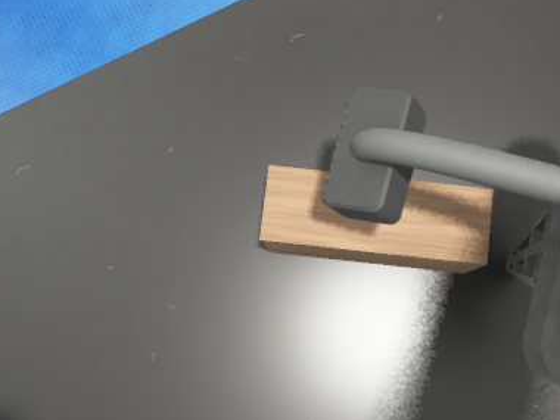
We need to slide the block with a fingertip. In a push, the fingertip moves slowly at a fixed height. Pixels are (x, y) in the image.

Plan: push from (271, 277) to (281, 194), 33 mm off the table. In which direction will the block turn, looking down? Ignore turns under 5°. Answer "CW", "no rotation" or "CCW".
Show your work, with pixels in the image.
In the image, it goes mostly up.
The center of mass is at (373, 223).
The push's line passes left of the center of mass.
Pushing up, left of the center of mass, turns it clockwise.
Answer: CW
